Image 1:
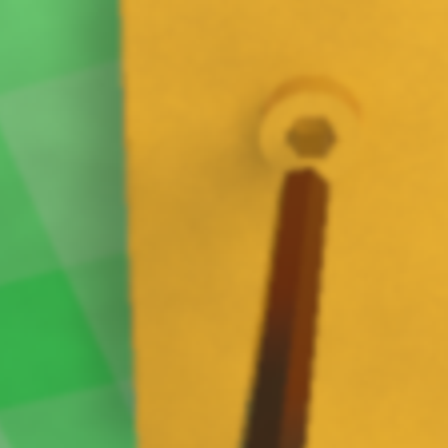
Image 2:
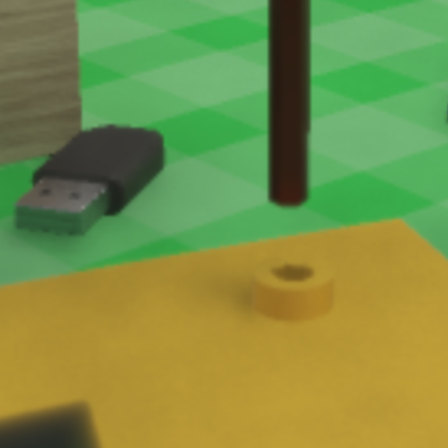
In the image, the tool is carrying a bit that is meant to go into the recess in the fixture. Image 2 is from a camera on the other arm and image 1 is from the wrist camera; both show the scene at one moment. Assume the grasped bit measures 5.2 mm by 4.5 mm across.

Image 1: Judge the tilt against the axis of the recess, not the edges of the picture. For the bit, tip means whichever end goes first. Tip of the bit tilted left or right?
Right
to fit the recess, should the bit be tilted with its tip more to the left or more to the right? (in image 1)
left
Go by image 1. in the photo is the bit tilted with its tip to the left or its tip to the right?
right
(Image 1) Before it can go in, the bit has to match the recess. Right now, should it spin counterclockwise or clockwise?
clockwise
